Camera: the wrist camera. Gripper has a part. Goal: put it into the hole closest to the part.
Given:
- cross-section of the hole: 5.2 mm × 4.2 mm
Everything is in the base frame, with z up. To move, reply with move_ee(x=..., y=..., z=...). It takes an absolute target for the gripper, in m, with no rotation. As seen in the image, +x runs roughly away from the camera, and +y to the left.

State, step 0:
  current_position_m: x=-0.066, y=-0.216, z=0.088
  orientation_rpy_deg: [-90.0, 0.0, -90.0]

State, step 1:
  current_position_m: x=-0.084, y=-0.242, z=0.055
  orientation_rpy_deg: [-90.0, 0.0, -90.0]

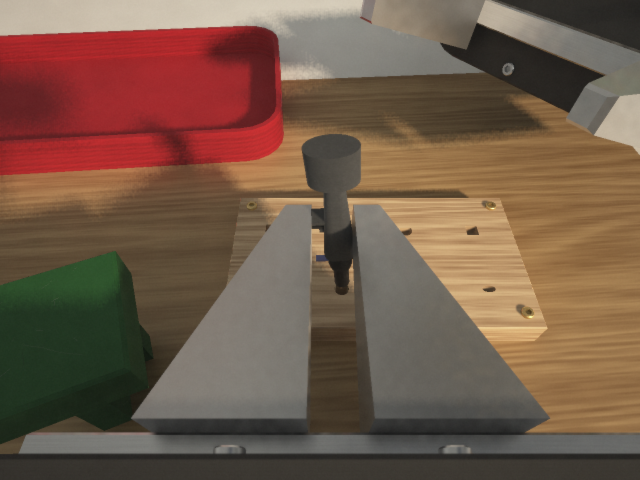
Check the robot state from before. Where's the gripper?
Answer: x=-0.084, y=-0.242, z=0.055
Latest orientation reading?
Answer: [-90.0, 0.0, -90.0]
